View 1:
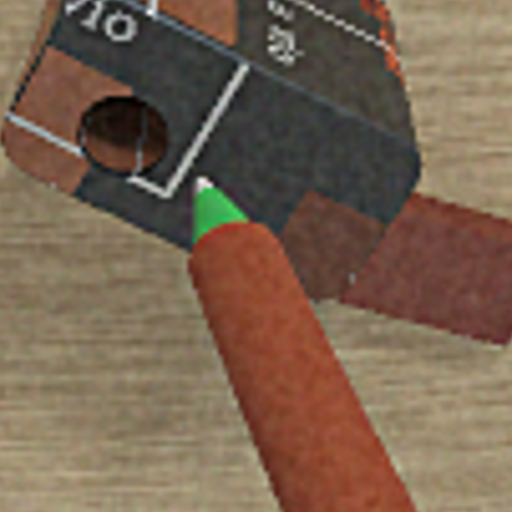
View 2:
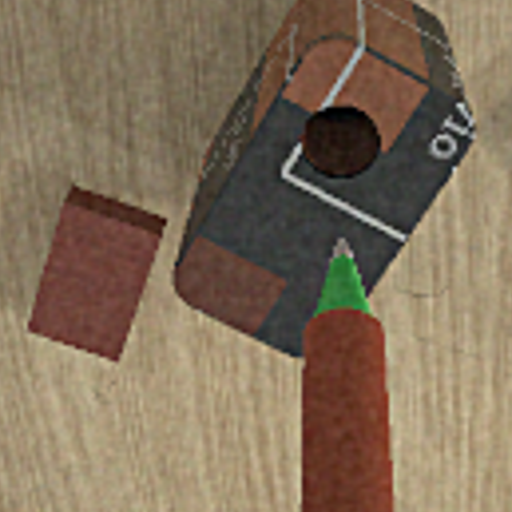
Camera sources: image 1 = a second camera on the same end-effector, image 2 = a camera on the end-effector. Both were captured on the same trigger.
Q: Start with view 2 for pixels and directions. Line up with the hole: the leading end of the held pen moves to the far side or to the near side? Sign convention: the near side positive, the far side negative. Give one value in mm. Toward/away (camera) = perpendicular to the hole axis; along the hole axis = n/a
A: 11
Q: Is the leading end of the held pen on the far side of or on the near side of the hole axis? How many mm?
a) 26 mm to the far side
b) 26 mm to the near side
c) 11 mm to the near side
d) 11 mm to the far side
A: d
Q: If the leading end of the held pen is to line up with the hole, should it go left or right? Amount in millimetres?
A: 0 mm
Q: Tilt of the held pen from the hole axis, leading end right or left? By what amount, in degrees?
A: 0 degrees
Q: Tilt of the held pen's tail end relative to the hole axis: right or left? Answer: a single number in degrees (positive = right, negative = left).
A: 0
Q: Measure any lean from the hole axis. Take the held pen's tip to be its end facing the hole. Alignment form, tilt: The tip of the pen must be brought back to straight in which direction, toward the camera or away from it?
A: The tip must be brought back 13° away from the camera.
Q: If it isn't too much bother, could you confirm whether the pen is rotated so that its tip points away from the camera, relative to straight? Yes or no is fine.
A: No
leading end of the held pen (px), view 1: (200, 180)
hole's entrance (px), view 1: (123, 137)
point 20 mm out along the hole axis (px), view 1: (109, 216)
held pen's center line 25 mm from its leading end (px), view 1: (246, 287)
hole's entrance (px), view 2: (340, 142)
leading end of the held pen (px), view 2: (342, 240)
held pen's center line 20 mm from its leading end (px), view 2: (344, 339)
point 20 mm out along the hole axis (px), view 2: (340, 198)
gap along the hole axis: 12 mm
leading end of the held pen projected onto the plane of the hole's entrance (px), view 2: (341, 205)
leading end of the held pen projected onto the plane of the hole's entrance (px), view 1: (204, 134)
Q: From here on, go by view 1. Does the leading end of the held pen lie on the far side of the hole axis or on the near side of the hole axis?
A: near side
